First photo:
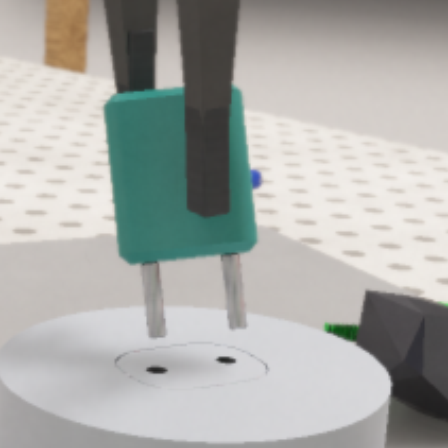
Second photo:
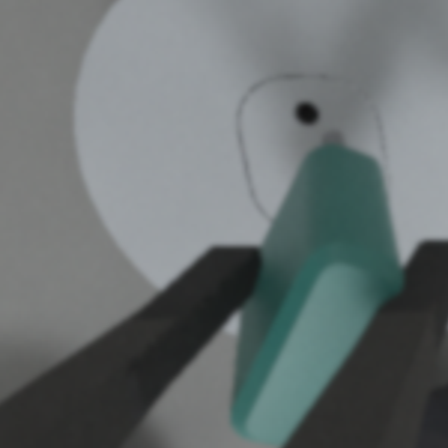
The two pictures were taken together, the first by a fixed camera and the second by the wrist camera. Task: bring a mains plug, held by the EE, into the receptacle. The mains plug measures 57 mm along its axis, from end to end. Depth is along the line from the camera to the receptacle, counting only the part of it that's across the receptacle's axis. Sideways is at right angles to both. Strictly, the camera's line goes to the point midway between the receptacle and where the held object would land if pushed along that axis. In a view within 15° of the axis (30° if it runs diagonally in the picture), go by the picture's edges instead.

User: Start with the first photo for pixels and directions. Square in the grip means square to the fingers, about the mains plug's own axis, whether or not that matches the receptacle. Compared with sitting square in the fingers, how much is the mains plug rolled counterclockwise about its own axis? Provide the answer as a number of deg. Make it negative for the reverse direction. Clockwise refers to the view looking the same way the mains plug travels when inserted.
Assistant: -31.7
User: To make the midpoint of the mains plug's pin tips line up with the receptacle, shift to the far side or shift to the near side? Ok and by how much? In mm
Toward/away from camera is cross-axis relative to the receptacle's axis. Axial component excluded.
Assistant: Near side, 2.5 mm
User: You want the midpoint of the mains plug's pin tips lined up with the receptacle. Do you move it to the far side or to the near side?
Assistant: Near side
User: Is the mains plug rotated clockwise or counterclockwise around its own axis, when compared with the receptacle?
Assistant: Clockwise
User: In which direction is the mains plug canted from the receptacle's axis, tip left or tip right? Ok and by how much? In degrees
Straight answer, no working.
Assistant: Right, 9.9 deg
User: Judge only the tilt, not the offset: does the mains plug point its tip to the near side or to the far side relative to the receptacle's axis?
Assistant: Near side
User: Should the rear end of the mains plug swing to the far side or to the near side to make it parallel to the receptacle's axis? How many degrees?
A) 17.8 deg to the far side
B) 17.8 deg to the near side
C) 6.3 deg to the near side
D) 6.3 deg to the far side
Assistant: B
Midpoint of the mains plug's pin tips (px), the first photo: x=197, y=333
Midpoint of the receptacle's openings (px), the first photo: x=192, y=365
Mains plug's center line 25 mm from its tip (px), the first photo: x=186, y=227
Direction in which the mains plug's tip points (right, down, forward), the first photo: [0.11, 0.99, -0.02]
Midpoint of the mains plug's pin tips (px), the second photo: x=312, y=183
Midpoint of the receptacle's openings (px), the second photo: x=314, y=158
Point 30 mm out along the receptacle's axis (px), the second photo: x=251, y=233
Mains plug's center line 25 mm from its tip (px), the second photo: x=314, y=245
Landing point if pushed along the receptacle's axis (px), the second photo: x=324, y=167
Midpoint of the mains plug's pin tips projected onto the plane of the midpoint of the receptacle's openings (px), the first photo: x=196, y=361
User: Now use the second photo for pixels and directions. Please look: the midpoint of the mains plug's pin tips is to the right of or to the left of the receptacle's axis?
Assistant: Right
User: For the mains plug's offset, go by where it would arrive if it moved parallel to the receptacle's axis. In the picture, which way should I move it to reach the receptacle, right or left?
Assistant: left
